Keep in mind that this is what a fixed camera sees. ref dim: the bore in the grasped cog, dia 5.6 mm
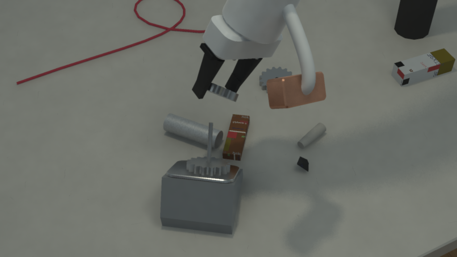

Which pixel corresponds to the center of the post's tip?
x=211, y=122
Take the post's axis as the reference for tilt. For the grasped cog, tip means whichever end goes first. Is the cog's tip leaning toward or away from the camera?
It's leaning toward the camera.
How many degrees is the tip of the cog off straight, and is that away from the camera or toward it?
9°, toward the camera
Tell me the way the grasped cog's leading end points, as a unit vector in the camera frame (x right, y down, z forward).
[-0.38, 0.93, 0.02]
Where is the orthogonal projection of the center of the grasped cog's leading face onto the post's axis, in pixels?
x=212, y=93
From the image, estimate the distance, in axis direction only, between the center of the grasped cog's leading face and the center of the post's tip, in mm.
35.3
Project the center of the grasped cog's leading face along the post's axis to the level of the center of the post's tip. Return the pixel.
x=213, y=123
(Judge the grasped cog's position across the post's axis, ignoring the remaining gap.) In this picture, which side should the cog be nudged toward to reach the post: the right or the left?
It should be nudged toward the left.
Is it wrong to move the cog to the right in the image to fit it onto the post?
Yes
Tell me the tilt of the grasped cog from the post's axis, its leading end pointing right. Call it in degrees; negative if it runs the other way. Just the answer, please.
-19
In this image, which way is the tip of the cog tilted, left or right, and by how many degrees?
Left, 19 degrees
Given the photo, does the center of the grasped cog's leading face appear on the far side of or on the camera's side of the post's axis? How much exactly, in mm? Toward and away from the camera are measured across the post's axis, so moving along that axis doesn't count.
Unclear from this view: somewhere between 19.0 mm to the camera's side and 7.0 mm to the far side. I'd look again from closer, or from another side.
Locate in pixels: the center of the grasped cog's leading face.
x=215, y=93
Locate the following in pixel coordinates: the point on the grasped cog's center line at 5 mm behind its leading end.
x=216, y=89
